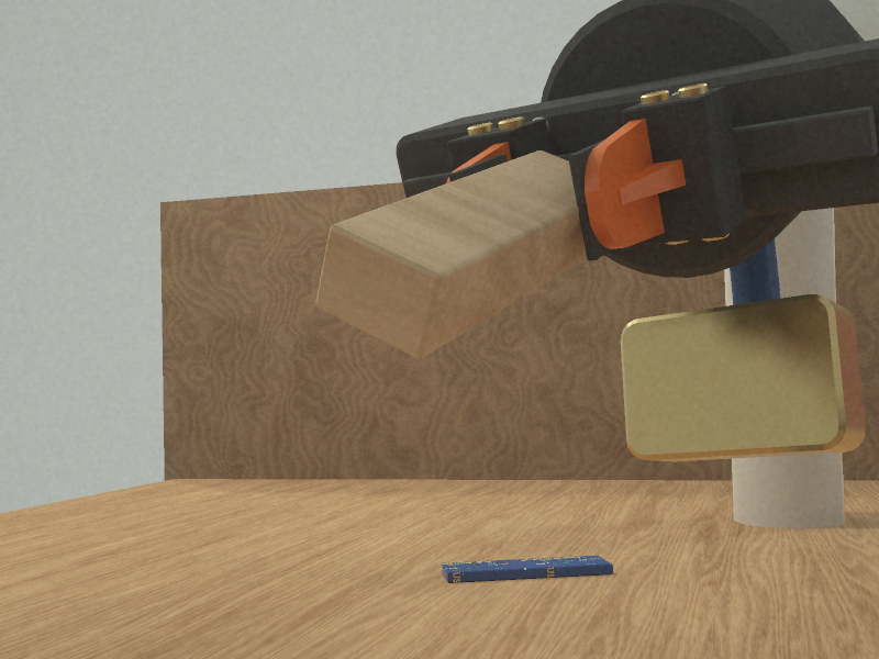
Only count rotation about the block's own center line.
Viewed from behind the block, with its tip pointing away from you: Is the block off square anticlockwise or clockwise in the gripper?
anticlockwise

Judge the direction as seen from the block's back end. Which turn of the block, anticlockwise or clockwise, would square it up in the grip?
clockwise

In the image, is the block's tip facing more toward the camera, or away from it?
toward
